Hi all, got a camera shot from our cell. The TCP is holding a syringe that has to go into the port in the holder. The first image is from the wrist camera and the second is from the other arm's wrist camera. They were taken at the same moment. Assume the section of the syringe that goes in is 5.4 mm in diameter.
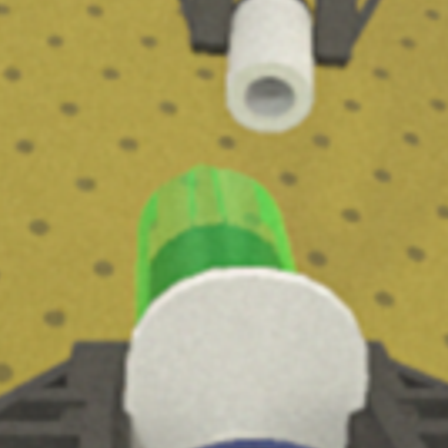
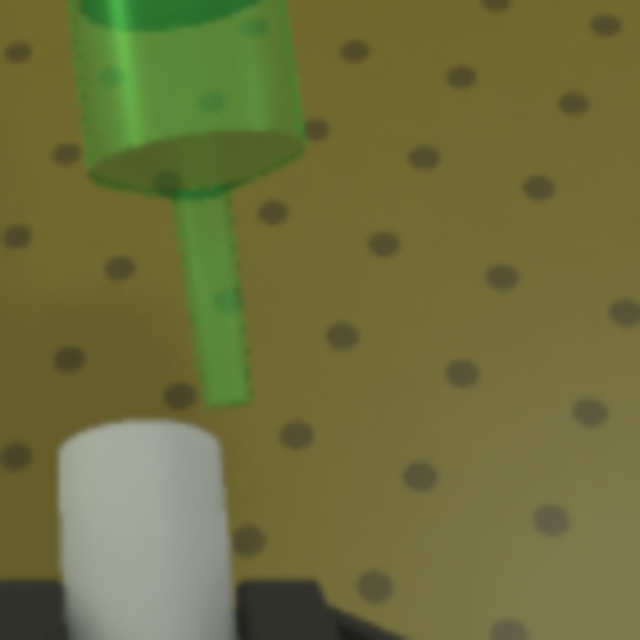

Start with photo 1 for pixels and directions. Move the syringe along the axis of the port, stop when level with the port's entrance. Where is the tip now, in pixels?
[206, 141]
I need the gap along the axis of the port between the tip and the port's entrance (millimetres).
8.9 mm
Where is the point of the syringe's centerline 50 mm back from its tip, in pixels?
[221, 331]
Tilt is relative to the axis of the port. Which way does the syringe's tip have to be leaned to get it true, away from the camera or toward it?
Toward
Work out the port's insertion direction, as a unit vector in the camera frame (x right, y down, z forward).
[0.08, -0.63, 0.77]
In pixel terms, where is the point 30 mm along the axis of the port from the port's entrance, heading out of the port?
[265, 224]
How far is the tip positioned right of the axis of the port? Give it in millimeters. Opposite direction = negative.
-9.5
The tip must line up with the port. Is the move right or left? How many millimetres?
Right, 9.5 mm
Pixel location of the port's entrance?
[269, 97]
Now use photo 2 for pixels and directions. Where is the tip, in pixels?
[228, 405]
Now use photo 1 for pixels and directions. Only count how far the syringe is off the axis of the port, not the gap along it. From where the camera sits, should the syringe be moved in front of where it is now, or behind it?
in front
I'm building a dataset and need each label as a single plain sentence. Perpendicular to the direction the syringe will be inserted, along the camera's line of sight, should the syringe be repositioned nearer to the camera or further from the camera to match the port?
It should be repositioned nearer to the camera.
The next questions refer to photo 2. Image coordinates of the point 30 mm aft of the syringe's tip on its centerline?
[187, 89]
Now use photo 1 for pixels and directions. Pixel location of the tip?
[203, 176]
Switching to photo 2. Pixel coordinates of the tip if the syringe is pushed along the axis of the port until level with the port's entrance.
[237, 496]
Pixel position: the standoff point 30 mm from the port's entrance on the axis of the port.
[119, 153]
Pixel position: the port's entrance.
[138, 454]
